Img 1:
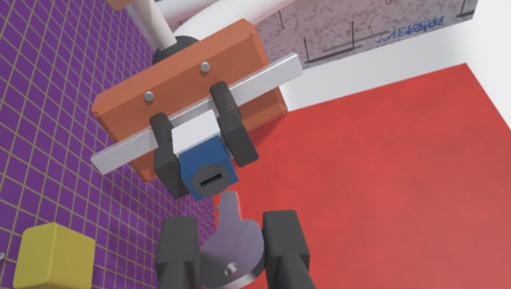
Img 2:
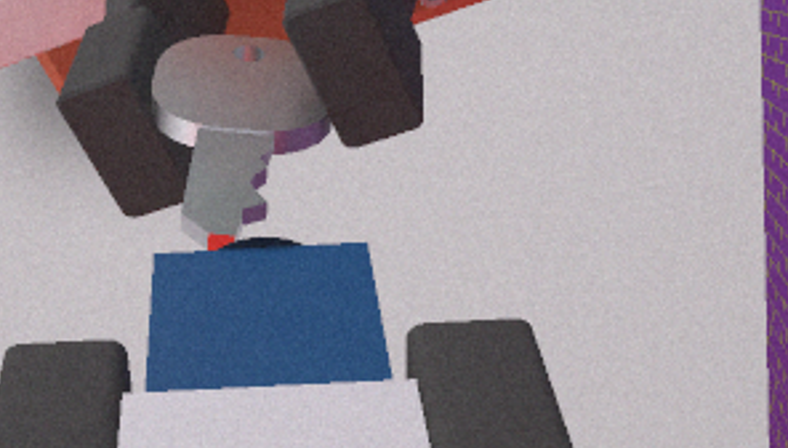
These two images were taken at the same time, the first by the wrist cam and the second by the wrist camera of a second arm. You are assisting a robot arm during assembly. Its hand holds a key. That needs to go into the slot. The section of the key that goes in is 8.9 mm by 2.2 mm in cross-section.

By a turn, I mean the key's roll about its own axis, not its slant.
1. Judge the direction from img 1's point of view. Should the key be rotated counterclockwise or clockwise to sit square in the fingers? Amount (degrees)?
clockwise, 28 degrees
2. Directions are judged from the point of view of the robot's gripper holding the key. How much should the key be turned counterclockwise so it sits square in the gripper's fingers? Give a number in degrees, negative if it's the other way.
-28
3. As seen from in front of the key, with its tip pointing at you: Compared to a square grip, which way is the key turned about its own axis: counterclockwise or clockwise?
clockwise
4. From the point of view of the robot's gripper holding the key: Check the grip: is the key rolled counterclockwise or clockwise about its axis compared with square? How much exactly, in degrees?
counterclockwise, 28 degrees
